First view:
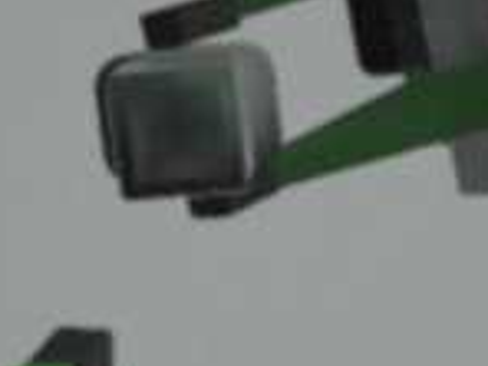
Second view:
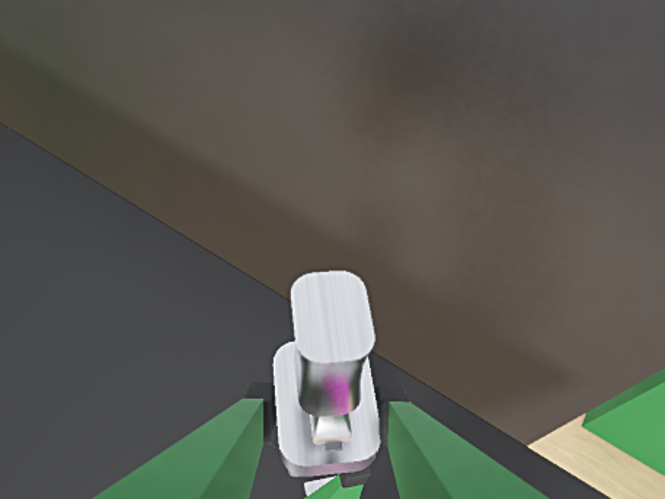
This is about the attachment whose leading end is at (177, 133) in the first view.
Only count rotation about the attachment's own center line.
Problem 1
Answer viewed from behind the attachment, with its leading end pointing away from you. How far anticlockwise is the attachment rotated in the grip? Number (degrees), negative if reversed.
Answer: 8

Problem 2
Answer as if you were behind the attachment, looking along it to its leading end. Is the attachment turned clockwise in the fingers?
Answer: No

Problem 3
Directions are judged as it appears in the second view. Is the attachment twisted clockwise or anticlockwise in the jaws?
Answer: Anticlockwise

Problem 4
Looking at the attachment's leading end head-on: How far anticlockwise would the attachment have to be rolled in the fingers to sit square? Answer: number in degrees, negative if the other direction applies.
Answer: 8
